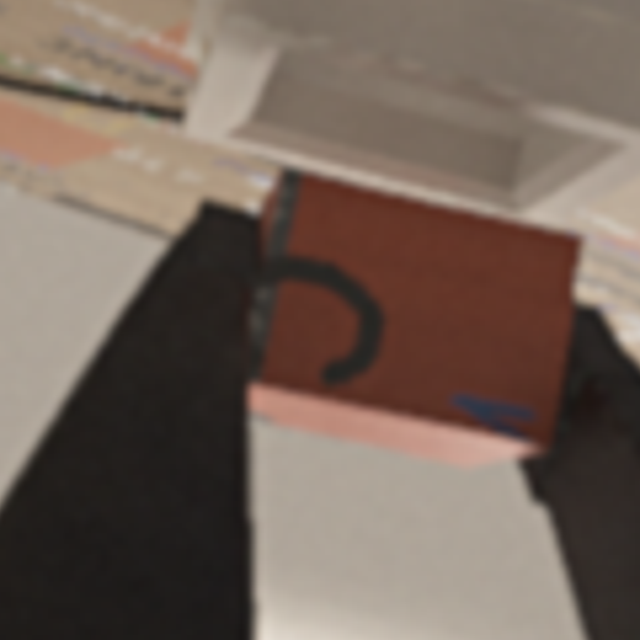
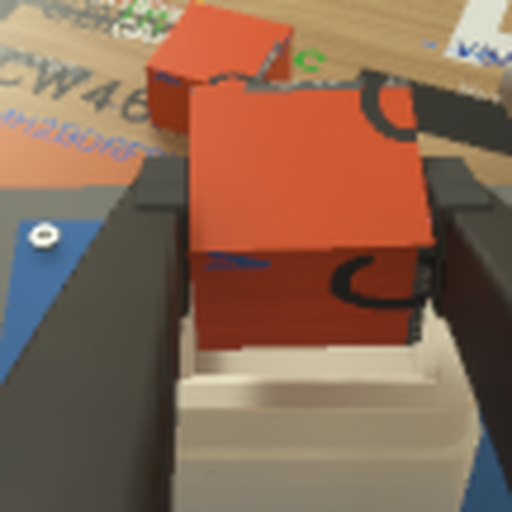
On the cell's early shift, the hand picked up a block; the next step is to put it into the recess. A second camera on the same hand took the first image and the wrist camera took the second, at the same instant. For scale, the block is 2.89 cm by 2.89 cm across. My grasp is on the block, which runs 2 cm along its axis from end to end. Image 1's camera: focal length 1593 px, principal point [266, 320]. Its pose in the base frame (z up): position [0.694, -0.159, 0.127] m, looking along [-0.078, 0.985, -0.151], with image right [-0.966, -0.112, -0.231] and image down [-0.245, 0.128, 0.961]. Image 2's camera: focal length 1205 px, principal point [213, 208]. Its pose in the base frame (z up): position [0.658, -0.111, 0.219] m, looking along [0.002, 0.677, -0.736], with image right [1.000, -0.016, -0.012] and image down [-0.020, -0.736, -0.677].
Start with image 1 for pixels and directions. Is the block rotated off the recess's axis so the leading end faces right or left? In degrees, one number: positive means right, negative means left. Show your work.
Leading end at [401, 231]
20 mm back along its center line: [365, 425]
If it were straight, that would be at [357, 424]
The difference has a component of 7.8 px right
At about 10.16 px/mm, that's 7.8 / 10.16 = 0.8 mm
Its back end leans asin(0.8 / 20) = 2° that way, so its leading end points left
=> -2
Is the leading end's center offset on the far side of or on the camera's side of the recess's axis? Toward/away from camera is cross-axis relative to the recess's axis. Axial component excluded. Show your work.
Image 1: leading end at [401, 231], recess at [407, 139]
Image 2: leading end at [303, 261], recess at [302, 279]
Let g be the gap along the axis, d the offset away from image 1's camera, and s the offset to the right in image 1
s ≈ 1.6 mm
In image 1 it looks 9.1 mm out along the axis: 0.96 g + 0.28 d = 9.1
In image 2 it looks 2.5 mm out along the axis: 0.63 g + 0.75 d - 0.2 s = 2.5
Solving: g = 11.1 mm, d = -5.6 mm
=> Camera's side
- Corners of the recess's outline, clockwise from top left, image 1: [282, 56], [603, 144], [509, 207], [242, 136]
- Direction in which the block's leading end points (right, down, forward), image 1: [0.19, -0.97, 0.17]
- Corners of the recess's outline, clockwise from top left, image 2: [195, 200], [400, 199], [423, 369], [191, 369]
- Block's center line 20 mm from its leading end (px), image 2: [304, 161]
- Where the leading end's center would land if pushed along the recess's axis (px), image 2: [299, 310]
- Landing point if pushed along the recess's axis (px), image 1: [425, 128]
